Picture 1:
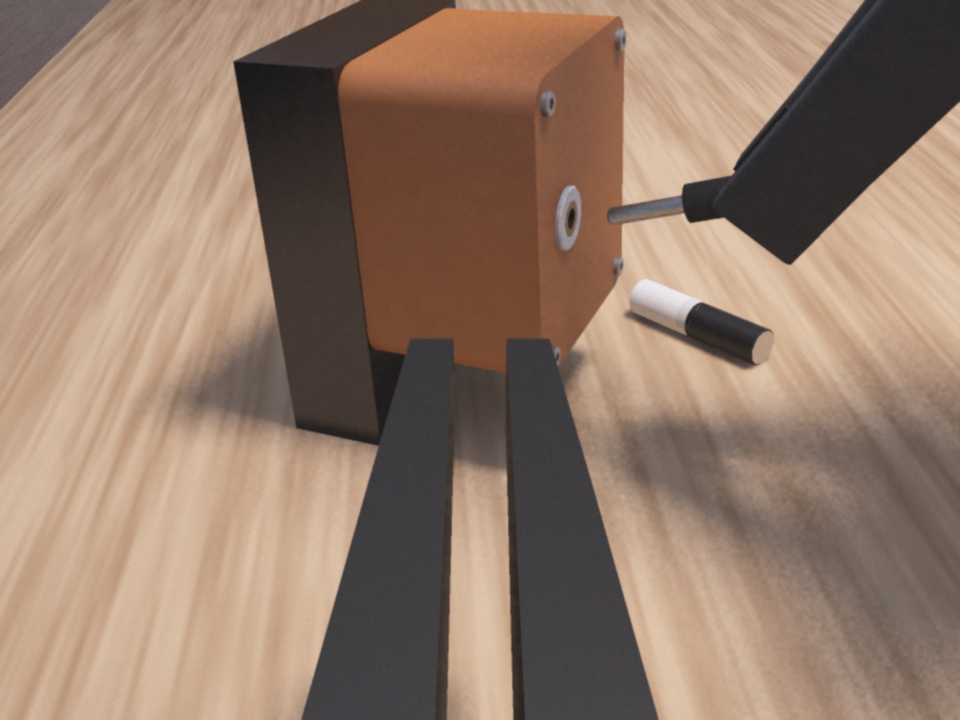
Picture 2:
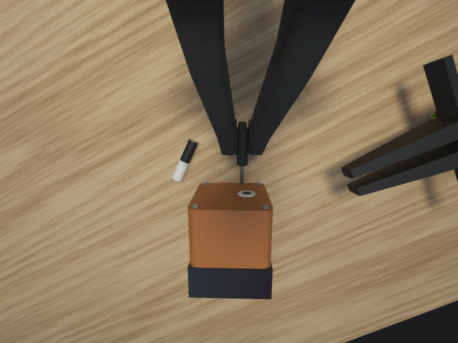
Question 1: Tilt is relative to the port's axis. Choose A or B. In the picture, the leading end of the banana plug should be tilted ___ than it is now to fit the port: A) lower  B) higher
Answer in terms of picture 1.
B
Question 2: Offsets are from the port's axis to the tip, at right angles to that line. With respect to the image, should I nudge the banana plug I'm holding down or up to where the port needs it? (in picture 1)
down
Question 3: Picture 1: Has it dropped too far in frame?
No
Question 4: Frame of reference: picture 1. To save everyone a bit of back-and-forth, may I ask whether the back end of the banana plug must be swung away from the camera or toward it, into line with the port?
Away
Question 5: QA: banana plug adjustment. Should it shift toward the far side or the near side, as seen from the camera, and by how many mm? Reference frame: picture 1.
Near side, 3.5 mm
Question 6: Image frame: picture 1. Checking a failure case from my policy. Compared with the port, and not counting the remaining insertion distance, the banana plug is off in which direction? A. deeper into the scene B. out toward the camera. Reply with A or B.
A
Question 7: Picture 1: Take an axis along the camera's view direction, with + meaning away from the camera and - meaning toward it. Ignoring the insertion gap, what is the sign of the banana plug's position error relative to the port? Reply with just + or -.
+
